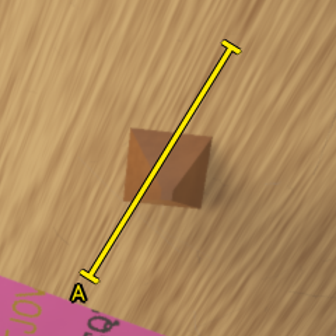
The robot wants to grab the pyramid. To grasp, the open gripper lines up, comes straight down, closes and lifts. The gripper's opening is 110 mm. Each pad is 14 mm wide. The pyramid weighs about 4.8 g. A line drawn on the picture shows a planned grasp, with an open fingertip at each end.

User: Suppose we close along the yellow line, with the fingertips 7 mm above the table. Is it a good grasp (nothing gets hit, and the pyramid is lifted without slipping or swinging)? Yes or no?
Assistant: No
